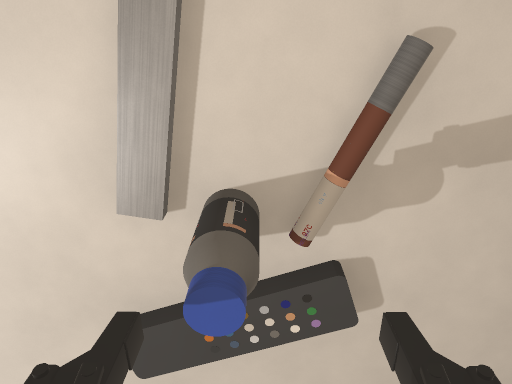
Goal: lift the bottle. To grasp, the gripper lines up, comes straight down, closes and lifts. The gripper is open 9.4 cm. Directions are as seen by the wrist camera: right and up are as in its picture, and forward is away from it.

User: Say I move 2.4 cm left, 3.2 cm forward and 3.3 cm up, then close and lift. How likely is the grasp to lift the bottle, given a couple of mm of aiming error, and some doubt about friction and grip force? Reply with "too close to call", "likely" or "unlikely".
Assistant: unlikely
